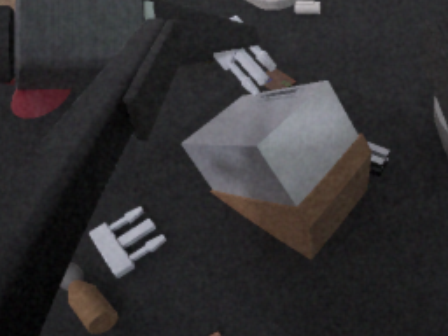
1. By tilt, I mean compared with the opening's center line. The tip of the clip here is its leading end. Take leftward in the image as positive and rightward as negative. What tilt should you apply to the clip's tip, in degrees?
12°
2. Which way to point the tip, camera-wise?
Away from the camera.
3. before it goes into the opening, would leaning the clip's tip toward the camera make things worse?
yes
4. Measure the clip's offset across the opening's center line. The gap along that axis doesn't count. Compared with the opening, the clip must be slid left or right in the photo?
Right
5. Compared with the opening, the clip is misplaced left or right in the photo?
Left
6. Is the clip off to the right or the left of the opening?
It's off to the left.
